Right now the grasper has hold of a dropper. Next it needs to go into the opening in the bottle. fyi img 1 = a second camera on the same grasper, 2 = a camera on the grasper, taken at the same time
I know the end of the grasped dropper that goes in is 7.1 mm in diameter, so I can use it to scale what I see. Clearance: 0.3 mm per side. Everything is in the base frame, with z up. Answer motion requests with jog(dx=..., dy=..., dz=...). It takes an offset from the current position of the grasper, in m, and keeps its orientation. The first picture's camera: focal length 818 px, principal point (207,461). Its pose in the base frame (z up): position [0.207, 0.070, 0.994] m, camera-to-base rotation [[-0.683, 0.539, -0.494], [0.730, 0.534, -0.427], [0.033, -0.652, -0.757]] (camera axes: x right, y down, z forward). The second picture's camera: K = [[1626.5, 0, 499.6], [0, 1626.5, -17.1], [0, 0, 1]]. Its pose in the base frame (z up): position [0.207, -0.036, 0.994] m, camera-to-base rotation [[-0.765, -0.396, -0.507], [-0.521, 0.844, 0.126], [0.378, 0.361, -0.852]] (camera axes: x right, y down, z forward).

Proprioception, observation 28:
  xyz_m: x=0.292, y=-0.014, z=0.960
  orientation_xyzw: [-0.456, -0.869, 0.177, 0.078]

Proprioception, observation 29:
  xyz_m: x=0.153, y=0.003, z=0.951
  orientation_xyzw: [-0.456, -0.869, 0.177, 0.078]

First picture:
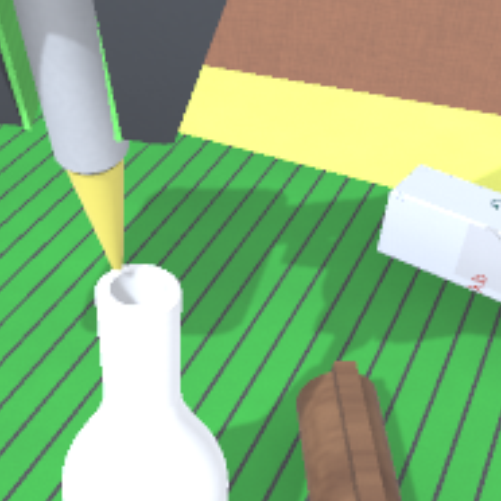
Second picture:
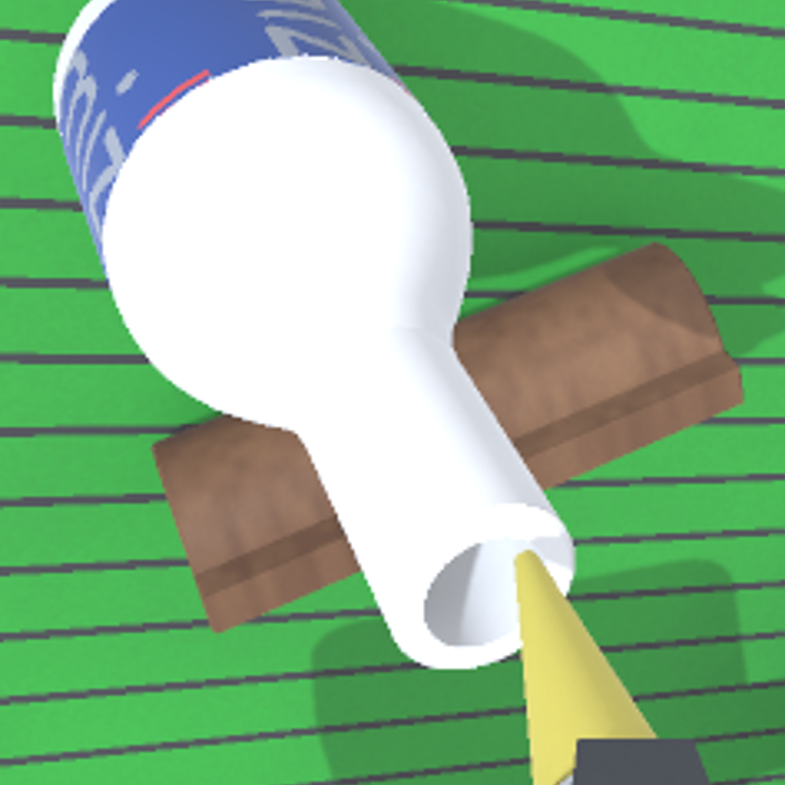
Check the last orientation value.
[-0.456, -0.869, 0.177, 0.078]
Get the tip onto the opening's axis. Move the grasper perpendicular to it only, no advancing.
jog(dx=0.000, dy=0.004, dz=0.000)
